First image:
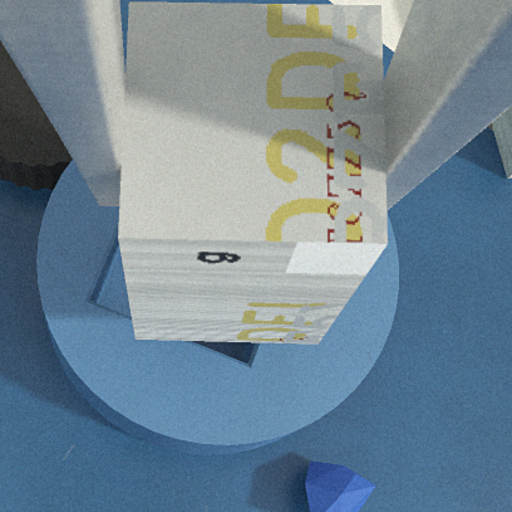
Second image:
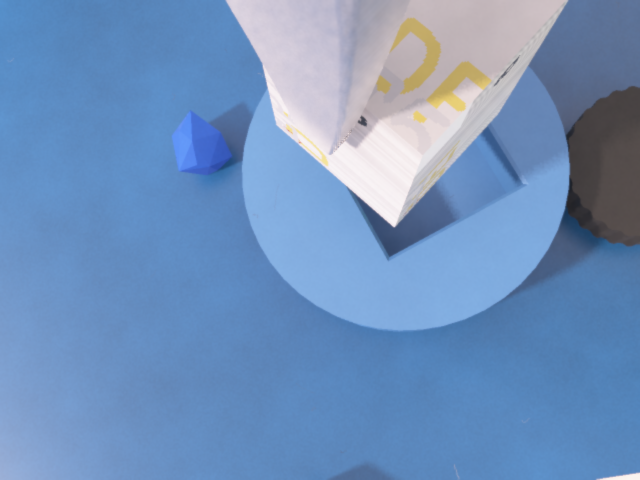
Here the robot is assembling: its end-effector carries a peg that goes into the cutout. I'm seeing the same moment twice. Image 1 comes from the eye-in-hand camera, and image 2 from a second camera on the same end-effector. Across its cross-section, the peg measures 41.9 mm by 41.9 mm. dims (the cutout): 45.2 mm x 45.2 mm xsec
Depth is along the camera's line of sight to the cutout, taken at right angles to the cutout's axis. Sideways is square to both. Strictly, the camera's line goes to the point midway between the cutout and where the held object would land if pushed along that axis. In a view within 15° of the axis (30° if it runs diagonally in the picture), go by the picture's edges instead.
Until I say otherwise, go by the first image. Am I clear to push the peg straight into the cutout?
Not yet. Swing the peg's rear end 5.6 deg right, pivoting on its bottom. Turn it 19.5 deg clockwise, as seen from its rear end. Shift the peg 6.6 mm left and 7.1 mm to the far side. Then guide it straight in.
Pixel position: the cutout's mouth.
(199, 255)
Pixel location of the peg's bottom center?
(227, 255)
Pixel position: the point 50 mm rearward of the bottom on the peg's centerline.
(248, 145)
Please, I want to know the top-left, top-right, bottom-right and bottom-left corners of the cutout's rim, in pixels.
(152, 151), (305, 213), (248, 363), (89, 299)
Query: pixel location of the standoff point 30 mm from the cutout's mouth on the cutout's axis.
(216, 210)
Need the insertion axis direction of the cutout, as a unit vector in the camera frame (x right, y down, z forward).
[-0.07, 0.16, 0.98]
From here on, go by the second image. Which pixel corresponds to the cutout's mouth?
(418, 155)
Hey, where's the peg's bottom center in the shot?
(387, 119)
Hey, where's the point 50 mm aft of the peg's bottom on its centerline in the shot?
(406, 24)
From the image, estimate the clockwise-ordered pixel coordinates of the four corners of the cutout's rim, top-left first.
(317, 129), (446, 58), (523, 183), (389, 256)
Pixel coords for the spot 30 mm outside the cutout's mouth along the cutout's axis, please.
(422, 124)
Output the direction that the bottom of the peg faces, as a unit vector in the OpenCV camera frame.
[0.02, 0.20, 0.98]
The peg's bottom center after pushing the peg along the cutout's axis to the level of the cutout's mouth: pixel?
(388, 146)
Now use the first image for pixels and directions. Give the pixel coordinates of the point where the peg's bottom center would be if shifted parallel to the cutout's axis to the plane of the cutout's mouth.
(212, 288)
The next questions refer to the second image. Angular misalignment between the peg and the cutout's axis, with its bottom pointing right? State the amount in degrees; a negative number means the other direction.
-4.7
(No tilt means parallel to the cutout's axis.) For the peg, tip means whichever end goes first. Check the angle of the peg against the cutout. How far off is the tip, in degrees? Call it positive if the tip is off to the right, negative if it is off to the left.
-4.7°
